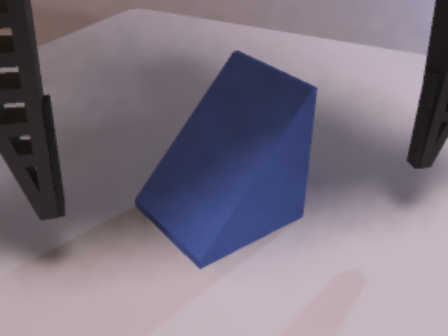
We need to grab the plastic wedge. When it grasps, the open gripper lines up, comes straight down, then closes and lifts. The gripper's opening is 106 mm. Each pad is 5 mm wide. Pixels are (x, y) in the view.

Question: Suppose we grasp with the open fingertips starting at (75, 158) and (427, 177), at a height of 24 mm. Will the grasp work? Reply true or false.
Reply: false
